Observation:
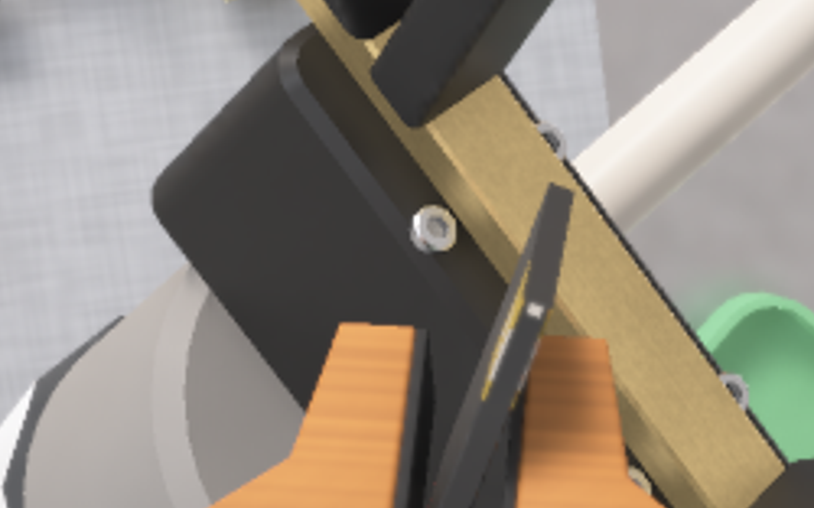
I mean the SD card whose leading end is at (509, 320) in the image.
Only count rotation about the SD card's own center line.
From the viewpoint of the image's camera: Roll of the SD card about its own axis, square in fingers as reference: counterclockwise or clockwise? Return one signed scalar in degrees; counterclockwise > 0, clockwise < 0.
-18
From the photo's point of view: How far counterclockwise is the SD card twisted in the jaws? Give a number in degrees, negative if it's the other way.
-18
